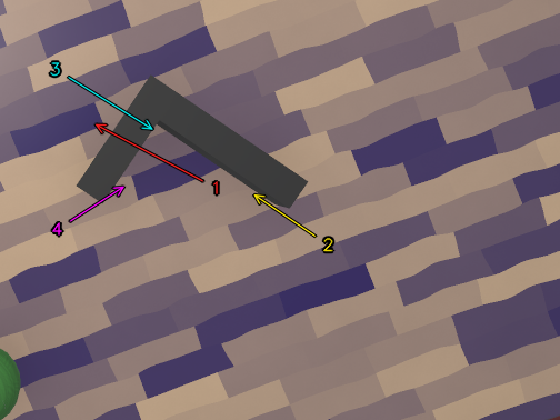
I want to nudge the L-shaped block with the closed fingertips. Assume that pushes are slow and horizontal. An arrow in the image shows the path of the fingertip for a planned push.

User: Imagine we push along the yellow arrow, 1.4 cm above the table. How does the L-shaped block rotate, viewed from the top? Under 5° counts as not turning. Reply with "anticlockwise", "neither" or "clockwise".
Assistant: neither
